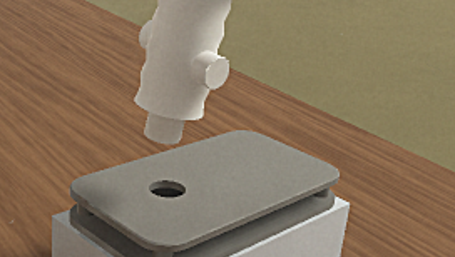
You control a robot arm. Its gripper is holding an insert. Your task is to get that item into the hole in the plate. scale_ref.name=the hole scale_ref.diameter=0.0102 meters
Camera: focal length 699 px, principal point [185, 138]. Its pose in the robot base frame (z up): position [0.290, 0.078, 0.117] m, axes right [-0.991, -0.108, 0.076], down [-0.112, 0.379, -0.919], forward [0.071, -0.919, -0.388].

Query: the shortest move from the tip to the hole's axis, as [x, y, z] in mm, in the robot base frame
[-1.5, -8.4, 0.0]

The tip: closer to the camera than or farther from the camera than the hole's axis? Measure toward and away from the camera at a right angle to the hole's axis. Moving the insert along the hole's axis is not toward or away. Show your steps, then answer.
Tip at [161, 137], hole at [167, 188]
Gap along the axis ≈ 18.7 mm
Pushed straight in, it lands at [157, 202]
Its miss has a component of 14.2 px closer to the camera
Scale that way ≈ 1.73 px/mm
Offset = 14.2 / 1.73 = 8.2 mm
So: Closer

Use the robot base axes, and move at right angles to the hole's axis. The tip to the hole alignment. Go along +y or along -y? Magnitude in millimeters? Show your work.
Move right ≈ 2.4 mm, along [-0.99, -0.11, 0.00]
Move farther from the camera ≈ 8.2 mm, along [0.11, -0.99, 0.00]
y: 2.4 × -0.11 + 8.2 × -0.99 = -8.4 mm
So: -y, 8.4 mm

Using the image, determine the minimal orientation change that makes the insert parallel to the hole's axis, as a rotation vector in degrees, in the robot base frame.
[-4, 9, 0]

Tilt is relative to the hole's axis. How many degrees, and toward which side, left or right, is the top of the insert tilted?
9 degrees, right

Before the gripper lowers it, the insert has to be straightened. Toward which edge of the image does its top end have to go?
Left

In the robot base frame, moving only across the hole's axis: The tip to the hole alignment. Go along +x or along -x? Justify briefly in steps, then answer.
Move right ≈ 2.4 mm, along [-0.99, -0.11, 0.00]
Move farther from the camera ≈ 8.2 mm, along [0.11, -0.99, 0.00]
x: 2.4 × -0.99 + 8.2 × 0.11 = -1.5 mm
So: -x

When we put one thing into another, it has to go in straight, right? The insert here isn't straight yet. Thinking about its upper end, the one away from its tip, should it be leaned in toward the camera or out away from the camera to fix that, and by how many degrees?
In toward the camera, 3 degrees.

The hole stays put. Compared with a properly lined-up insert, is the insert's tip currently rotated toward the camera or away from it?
The tip is rotated 3° toward the camera.

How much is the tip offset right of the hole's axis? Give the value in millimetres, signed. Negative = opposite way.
-2.4

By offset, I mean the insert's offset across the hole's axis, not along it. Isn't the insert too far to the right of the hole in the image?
No

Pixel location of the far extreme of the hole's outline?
[167, 180]

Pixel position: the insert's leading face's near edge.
[161, 143]

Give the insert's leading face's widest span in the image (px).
35 px

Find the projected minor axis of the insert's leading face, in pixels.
12 px

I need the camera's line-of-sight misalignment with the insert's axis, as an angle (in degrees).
70°

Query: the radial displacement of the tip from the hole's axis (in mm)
8.5 mm
